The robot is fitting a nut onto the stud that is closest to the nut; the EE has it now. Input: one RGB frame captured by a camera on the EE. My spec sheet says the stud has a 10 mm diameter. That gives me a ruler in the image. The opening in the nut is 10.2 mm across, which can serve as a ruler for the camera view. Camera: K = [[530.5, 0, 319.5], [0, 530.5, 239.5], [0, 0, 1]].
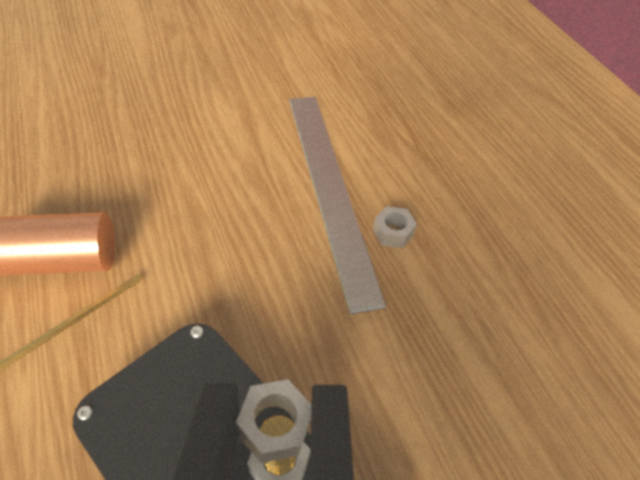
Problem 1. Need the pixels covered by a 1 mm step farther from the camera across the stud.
3.9
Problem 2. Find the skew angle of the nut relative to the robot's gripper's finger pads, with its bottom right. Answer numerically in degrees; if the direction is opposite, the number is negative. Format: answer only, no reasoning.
-6
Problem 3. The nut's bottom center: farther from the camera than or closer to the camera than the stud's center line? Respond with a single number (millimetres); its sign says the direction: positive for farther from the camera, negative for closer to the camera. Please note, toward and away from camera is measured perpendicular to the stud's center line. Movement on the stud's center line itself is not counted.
0
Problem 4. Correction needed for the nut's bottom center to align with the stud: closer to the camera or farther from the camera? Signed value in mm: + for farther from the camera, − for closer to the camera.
0
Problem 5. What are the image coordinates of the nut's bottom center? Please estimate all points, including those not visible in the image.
[273, 426]
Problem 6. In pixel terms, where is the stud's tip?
[278, 433]
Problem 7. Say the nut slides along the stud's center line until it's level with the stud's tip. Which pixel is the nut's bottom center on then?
[274, 435]
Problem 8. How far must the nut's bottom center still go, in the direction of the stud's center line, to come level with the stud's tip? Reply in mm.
7 mm
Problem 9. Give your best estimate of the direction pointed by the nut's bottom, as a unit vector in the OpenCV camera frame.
[-0.12, 0.60, 0.79]
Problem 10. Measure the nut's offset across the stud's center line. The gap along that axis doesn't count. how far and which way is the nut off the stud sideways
1 mm left
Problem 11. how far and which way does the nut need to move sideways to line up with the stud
1 mm right
